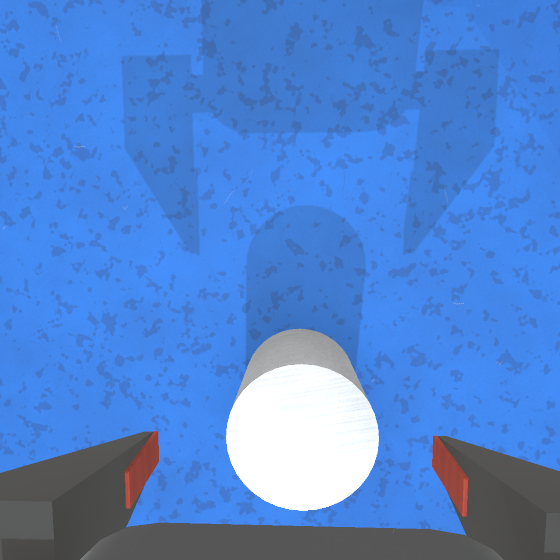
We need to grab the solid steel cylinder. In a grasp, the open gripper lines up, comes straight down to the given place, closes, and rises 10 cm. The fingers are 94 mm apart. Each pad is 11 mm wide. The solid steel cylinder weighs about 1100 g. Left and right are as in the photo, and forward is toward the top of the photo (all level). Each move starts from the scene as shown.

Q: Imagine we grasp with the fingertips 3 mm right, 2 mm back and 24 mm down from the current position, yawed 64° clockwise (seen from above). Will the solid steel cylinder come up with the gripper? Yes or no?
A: Yes

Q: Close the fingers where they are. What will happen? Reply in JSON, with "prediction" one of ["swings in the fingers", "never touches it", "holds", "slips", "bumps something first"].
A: {"prediction": "never touches it"}

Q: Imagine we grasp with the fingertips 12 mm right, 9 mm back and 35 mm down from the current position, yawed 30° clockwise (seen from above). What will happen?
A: It's held firmly, and lifts cleanly.

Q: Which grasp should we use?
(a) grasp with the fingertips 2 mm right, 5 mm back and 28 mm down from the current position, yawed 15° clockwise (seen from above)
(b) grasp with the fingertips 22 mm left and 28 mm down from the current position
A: (a)

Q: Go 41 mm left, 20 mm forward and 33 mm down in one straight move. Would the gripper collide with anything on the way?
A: Yes.

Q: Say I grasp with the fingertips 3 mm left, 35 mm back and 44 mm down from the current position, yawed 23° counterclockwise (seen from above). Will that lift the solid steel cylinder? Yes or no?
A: No
